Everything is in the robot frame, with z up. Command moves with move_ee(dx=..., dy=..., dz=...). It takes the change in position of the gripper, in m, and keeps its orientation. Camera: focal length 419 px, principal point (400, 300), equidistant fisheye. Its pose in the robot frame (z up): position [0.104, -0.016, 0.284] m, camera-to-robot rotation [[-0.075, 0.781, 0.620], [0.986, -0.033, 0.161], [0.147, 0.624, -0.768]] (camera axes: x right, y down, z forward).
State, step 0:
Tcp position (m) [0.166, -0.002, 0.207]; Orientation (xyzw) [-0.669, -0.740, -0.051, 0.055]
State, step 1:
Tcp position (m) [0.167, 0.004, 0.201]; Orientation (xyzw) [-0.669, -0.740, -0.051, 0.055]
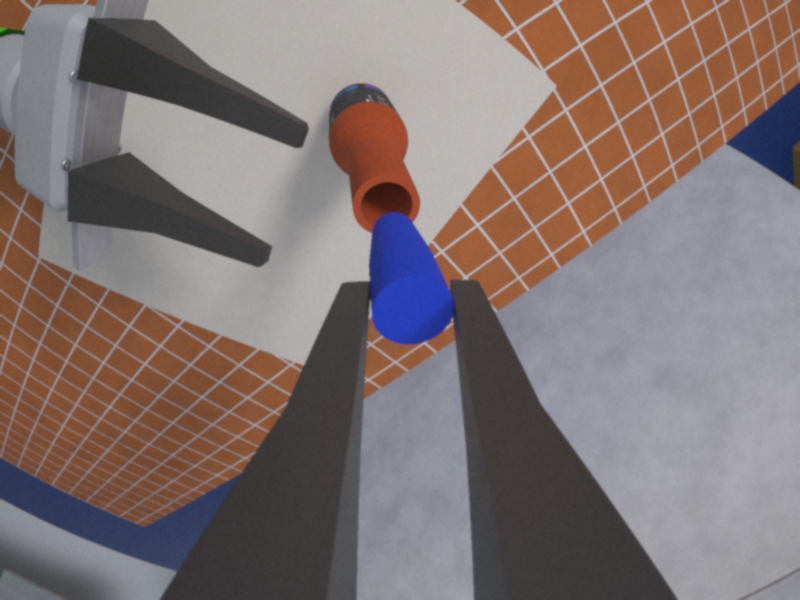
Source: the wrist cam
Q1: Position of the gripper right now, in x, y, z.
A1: [0.167, 0.004, 0.201]

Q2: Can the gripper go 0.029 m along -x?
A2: move_ee(dx=-0.029, dy=0.000, dz=0.000)

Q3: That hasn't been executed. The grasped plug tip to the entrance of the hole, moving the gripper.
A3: move_ee(dx=-0.001, dy=0.000, dz=-0.018)

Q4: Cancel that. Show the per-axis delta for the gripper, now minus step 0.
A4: [0.001, 0.006, -0.006]
